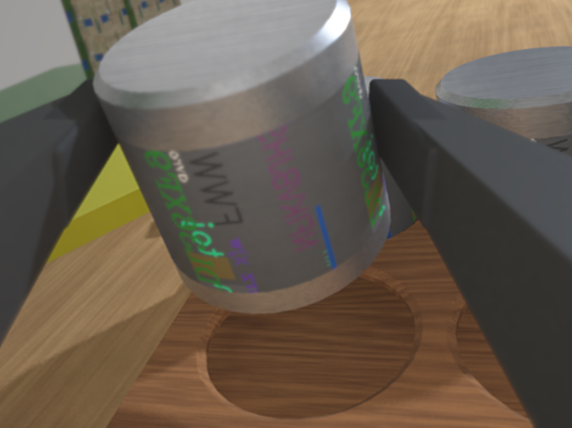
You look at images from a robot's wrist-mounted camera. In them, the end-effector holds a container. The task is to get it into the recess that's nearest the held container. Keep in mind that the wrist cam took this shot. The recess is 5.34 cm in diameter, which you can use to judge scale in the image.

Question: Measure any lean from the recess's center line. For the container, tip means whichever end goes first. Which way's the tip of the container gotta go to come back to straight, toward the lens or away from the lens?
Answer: Toward
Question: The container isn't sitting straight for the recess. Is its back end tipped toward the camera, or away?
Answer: Toward
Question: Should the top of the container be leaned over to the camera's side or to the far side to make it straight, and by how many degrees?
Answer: To the far side, 12 degrees.
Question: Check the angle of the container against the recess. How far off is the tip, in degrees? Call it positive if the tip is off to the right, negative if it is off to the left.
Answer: +3°
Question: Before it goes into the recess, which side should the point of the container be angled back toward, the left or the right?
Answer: It should be angled back toward the left.
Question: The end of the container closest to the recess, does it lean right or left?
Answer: It leans right.
